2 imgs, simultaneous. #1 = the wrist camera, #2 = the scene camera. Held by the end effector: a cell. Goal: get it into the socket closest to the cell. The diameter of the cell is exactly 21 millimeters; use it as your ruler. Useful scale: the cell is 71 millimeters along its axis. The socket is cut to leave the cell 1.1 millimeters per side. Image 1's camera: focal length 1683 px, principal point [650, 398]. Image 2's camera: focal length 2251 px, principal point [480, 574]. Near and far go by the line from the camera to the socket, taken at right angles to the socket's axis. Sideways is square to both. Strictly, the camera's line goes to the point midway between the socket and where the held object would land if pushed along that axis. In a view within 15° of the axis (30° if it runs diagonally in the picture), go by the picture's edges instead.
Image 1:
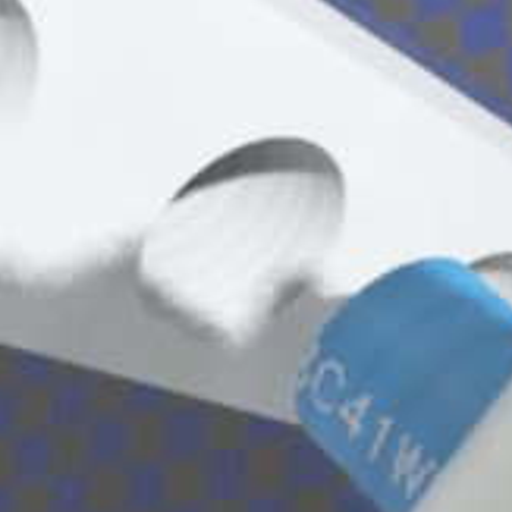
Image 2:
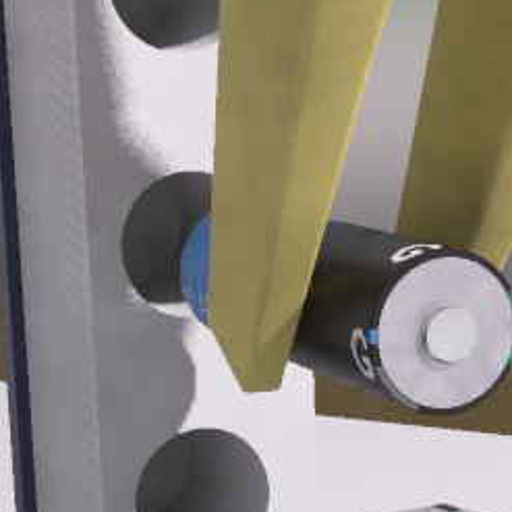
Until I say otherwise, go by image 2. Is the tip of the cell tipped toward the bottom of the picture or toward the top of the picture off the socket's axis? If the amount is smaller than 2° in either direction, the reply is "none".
none

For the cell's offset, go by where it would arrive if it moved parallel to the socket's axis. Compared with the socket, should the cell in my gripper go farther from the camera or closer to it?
It should go closer to the camera.
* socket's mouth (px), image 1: [246, 242]
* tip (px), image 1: [389, 349]
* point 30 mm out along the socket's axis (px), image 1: [444, 429]
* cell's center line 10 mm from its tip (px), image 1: [457, 415]
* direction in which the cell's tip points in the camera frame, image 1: [-0.67, -0.60, 0.44]
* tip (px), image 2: [244, 270]
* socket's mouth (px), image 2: [191, 244]
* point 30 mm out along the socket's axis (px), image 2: [263, 265]
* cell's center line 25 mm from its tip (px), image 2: [308, 289]
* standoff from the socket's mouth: 19.0 mm
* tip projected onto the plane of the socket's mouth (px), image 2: [200, 256]
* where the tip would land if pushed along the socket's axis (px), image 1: [267, 236]

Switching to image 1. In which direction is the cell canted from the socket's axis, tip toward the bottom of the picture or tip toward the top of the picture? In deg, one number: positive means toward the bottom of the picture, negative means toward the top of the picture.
-1

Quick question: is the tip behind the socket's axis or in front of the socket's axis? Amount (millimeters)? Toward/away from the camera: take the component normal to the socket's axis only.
1.6 mm behind

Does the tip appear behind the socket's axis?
yes
